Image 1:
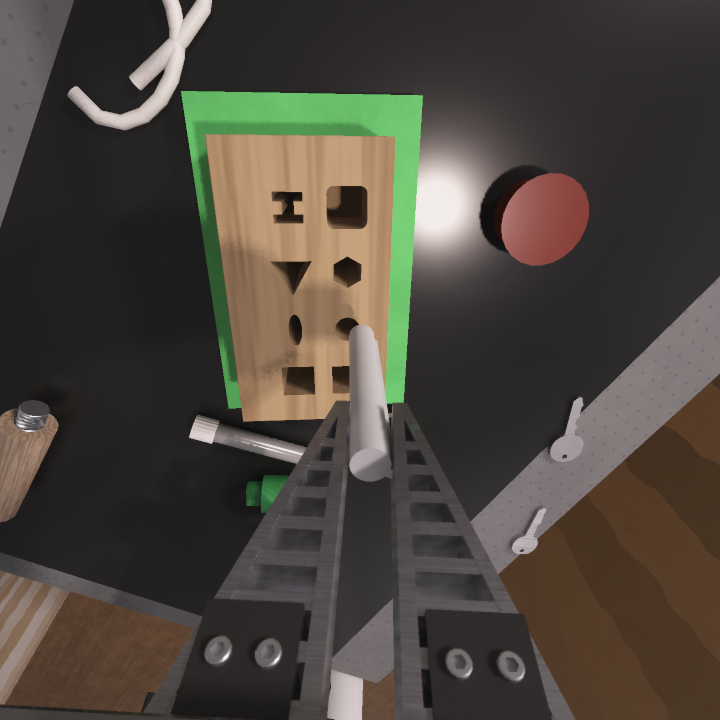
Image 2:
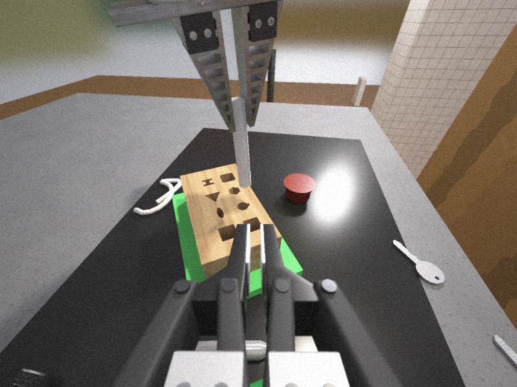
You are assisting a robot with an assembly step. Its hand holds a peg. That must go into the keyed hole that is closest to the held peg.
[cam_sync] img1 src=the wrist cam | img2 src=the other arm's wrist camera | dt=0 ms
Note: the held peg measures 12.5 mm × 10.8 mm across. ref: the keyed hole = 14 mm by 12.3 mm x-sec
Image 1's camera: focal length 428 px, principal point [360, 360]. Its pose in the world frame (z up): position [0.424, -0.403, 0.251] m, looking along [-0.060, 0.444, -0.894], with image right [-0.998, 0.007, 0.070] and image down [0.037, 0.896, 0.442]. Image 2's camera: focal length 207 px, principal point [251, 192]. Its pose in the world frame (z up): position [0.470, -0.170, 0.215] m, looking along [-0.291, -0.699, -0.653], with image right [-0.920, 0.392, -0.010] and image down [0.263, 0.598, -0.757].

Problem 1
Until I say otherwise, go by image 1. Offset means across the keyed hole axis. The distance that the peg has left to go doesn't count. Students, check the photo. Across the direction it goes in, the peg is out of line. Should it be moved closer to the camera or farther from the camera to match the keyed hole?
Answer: Farther

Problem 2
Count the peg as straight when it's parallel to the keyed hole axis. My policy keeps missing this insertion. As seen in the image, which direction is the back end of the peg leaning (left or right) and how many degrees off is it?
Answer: Left, 3 degrees

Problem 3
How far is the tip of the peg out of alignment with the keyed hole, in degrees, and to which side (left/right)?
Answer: 3 degrees, right

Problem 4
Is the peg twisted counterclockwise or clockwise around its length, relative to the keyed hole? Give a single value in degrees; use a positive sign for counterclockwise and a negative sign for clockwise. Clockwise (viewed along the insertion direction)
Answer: -29

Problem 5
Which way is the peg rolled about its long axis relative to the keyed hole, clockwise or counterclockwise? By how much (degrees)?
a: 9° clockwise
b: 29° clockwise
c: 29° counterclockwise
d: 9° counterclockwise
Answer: b

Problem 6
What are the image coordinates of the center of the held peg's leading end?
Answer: [361, 336]

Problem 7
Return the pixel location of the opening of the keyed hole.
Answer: [347, 329]

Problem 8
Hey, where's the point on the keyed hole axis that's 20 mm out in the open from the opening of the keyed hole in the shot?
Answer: [349, 346]

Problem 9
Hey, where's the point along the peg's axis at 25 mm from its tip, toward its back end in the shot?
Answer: [363, 361]

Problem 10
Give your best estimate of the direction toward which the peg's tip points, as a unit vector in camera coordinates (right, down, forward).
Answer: [-0.02, -0.44, 0.90]

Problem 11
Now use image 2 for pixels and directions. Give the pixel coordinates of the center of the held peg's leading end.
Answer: [244, 184]

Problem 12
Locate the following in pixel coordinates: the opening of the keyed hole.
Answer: [242, 206]

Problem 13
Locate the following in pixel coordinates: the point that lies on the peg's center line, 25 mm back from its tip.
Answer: [242, 164]

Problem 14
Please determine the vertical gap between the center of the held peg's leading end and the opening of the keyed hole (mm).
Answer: 23.8 mm

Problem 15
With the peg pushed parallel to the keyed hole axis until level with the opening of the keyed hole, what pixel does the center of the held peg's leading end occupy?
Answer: [245, 201]

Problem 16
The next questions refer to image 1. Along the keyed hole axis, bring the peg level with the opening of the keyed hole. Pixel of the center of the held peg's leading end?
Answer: [357, 316]

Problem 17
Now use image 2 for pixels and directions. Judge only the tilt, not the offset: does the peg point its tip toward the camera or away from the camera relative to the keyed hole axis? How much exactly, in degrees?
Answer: away, 1°

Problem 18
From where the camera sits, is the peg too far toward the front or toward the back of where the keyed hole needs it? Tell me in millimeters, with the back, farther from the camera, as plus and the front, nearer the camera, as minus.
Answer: +7.7 mm

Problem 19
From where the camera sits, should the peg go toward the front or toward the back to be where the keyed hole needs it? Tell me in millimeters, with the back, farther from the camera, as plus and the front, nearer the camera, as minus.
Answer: -7.7 mm
